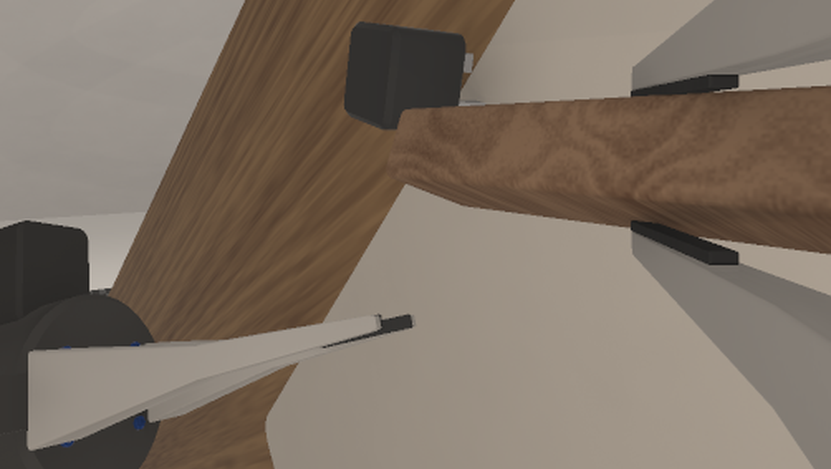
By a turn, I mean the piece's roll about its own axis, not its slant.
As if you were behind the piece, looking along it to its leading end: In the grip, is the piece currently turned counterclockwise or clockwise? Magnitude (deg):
20 degrees clockwise

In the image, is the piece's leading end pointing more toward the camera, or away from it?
Away
